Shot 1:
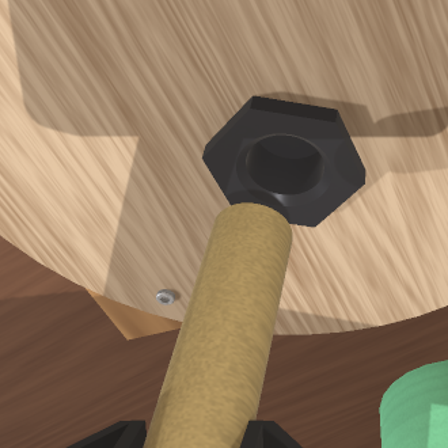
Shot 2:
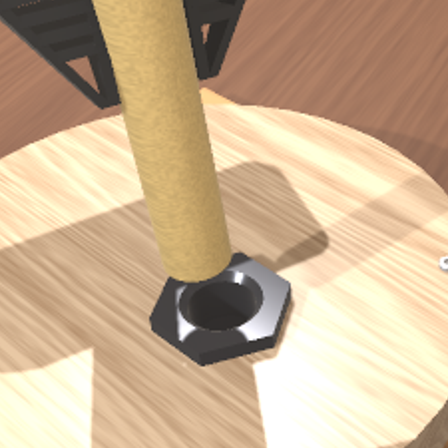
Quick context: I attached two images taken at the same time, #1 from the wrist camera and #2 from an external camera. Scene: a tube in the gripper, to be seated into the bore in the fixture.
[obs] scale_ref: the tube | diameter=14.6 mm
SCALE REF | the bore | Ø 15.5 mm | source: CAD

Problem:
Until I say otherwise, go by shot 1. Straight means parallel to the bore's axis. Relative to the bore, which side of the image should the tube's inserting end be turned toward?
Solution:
Left
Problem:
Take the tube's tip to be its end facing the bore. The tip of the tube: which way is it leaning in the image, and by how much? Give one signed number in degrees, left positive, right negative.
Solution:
-2.4°
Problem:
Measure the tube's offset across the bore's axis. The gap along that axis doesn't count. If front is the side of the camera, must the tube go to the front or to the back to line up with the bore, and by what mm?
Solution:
To the front, 2.0 mm.
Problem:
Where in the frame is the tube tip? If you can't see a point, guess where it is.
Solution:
(253, 232)
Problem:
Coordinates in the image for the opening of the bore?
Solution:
(284, 171)
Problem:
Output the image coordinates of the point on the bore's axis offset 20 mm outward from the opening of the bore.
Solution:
(271, 244)
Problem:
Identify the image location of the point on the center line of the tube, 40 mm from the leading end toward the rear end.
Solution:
(203, 425)
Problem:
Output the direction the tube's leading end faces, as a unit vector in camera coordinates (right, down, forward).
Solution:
[0.06, -0.60, 0.80]
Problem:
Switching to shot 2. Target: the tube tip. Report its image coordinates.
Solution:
(197, 257)
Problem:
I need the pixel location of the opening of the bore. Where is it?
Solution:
(221, 300)
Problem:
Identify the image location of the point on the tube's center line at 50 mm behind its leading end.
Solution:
(148, 48)
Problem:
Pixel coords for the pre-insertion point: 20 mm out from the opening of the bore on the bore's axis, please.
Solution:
(210, 232)
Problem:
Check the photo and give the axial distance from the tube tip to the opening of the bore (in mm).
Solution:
15.9 mm
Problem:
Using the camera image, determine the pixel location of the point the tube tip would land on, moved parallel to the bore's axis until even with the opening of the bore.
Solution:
(206, 309)
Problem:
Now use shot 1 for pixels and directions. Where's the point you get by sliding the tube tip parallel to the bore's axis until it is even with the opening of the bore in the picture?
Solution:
(264, 175)
